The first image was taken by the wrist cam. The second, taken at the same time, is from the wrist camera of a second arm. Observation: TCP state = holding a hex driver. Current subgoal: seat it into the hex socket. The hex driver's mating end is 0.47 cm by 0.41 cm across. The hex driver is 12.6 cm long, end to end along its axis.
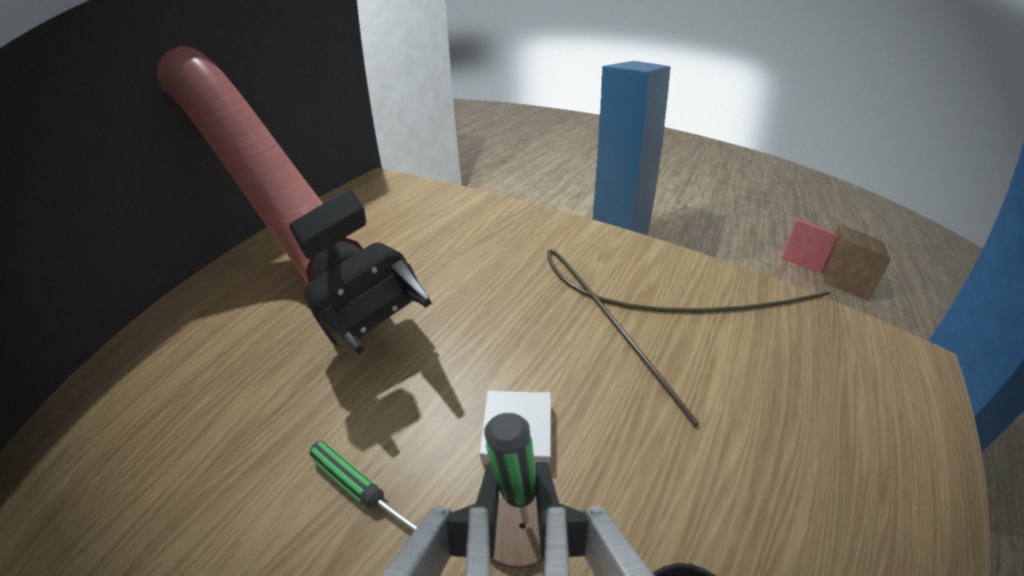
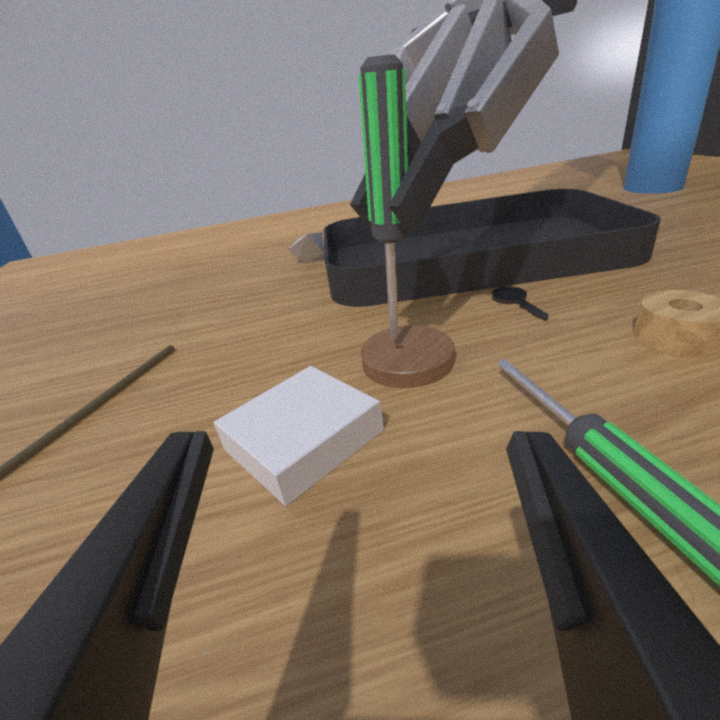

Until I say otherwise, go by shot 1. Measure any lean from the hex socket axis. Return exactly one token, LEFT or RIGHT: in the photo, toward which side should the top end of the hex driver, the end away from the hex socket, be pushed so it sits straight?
RIGHT
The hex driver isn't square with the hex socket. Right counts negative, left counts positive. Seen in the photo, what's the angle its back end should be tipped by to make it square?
-2.6°
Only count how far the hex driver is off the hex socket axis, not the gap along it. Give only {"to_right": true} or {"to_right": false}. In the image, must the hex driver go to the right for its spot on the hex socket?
{"to_right": false}
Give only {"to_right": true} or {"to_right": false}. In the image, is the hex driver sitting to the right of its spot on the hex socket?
{"to_right": true}
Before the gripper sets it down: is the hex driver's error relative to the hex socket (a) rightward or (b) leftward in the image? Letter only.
a
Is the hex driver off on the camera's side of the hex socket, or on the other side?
the other side
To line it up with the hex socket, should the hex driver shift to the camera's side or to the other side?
the camera's side
